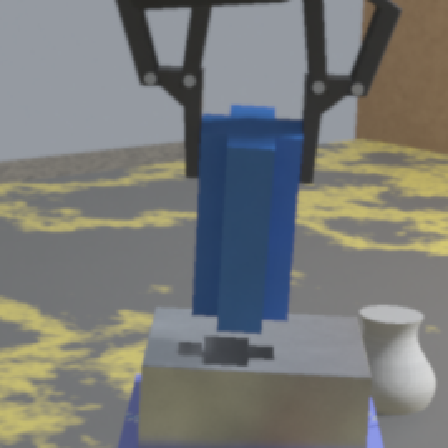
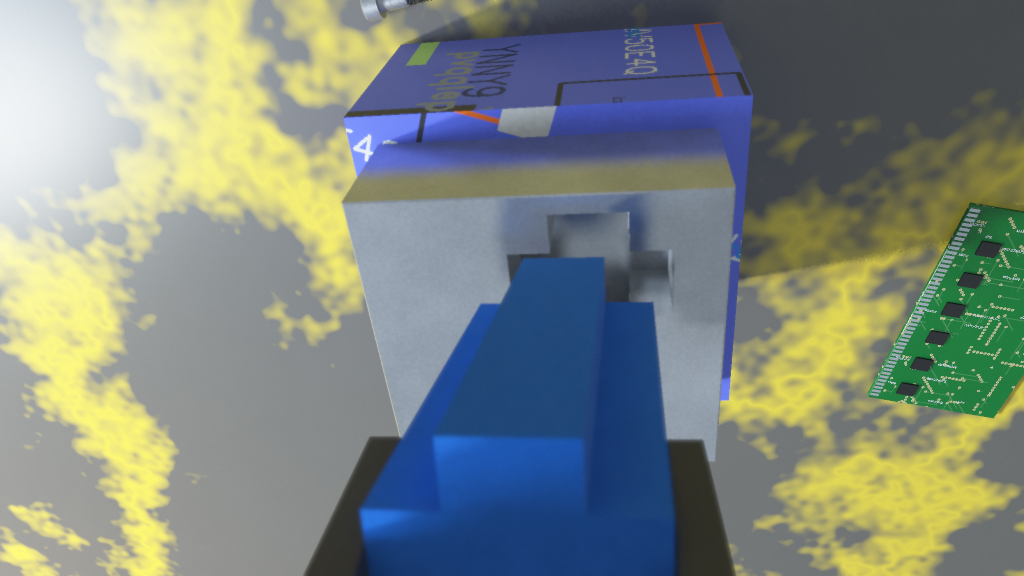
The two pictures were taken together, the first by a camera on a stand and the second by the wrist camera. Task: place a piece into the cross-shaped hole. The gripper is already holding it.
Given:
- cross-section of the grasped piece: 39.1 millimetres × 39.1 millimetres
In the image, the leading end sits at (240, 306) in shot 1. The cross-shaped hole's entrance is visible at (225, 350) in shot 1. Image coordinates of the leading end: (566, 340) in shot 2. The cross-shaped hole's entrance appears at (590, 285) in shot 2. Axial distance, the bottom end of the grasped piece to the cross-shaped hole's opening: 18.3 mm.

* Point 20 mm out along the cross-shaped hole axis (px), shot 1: (227, 304)
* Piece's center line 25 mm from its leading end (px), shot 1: (243, 254)
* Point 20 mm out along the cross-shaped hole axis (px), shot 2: (588, 334)
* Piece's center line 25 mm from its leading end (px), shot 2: (557, 385)
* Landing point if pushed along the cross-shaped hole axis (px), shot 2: (570, 294)
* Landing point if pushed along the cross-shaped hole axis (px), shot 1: (238, 349)
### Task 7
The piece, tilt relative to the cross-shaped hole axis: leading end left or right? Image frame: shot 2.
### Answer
Right
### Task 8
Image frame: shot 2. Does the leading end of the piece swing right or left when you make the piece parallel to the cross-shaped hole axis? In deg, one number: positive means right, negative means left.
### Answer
-2
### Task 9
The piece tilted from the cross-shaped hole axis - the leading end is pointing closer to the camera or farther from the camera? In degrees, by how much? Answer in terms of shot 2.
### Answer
17° farther
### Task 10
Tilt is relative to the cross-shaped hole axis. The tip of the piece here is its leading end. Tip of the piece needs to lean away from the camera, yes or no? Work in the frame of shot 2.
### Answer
No
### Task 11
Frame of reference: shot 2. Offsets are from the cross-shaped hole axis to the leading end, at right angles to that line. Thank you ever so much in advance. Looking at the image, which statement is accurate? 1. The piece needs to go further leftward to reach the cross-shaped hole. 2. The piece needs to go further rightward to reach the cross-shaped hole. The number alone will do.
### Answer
2
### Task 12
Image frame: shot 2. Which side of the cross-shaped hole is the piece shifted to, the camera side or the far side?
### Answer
The far side, 3 mm.
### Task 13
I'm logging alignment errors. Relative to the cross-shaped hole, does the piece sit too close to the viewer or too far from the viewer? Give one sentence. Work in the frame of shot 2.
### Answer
It sits too far from the viewer.
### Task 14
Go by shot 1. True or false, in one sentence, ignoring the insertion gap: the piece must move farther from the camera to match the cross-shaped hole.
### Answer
False, it must not move farther from the camera.
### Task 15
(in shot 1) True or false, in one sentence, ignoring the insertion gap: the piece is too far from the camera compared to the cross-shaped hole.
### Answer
True, it is too far from the camera.
